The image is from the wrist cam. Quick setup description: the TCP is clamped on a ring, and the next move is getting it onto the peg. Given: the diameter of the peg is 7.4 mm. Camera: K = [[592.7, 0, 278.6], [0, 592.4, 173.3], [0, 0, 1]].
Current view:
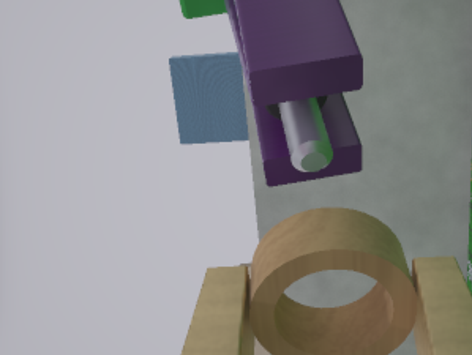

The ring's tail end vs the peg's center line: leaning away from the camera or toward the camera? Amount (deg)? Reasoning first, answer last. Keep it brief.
If it were straight, the ring would be seen about 54° from end-on
It's seen about 41° from end-on
Its tail end leans 54 - 41 = 13° toward the camera, so its leading end points away from the camera
Answer: toward, 13°
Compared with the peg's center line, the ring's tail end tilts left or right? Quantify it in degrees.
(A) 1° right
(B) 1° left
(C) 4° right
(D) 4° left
D
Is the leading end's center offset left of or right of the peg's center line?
left
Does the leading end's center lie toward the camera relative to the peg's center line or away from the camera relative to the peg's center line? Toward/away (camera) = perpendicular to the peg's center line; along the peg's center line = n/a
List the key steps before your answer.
Leading end at (327, 268), peg at (313, 162)
Gap along the axis ≈ 25.9 mm
Pushed straight on, it lands at (297, 145)
Its miss has a component of 20.5 px toward the camera
Scale that way ≈ 4.31 px/mm
Offset = 20.5 / 4.31 = 4.8 mm
Answer: toward
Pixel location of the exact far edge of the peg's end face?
(315, 171)
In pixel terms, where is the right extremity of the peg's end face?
(326, 158)
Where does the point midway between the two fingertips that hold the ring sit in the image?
(330, 287)
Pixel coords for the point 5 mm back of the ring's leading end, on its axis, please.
(330, 294)
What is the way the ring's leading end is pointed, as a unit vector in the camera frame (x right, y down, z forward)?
[-0.02, -0.53, 0.85]
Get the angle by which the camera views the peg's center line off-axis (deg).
44°
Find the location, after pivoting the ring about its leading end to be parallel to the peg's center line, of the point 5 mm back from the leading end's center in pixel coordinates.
(335, 299)
